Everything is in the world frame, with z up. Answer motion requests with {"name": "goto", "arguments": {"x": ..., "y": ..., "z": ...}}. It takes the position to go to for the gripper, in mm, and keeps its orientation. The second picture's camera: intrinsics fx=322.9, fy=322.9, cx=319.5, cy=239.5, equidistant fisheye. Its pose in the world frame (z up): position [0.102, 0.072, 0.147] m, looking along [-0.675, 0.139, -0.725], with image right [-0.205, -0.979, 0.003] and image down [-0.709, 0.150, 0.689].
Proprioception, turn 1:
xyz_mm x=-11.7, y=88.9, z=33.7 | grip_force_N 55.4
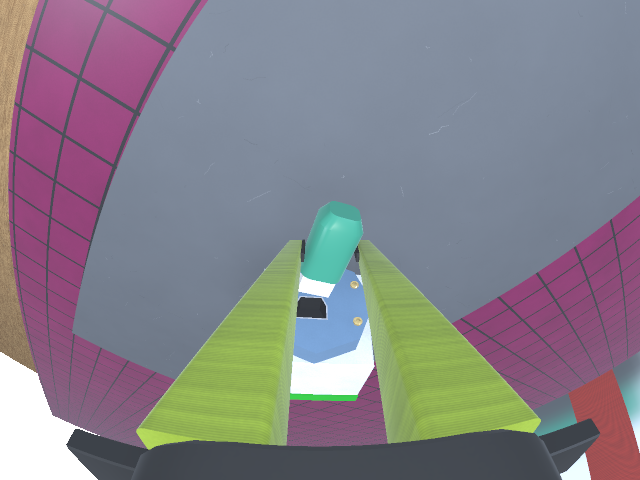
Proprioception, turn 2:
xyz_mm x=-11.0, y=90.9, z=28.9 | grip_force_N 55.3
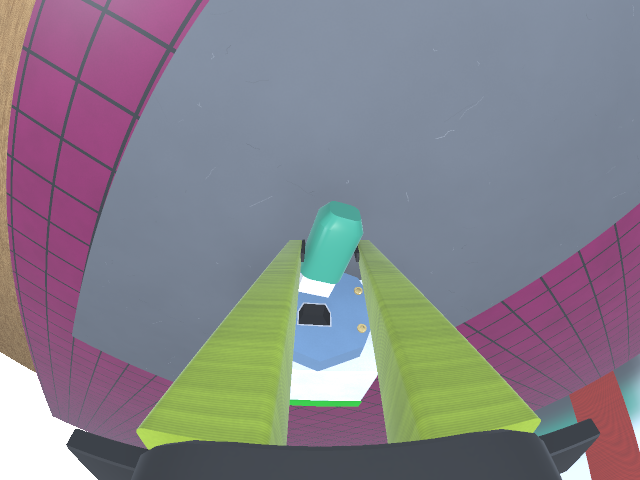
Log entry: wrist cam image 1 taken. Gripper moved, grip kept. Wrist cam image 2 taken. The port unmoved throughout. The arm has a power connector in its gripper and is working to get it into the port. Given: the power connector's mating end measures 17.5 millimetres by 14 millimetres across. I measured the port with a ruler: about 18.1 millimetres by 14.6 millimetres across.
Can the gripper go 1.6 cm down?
{"name": "goto", "arguments": {"x": -11.0, "y": 90.9, "z": 12.9}}
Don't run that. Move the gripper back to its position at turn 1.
{"name": "goto", "arguments": {"x": -11.7, "y": 88.9, "z": 33.7}}
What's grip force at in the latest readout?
55.3 N
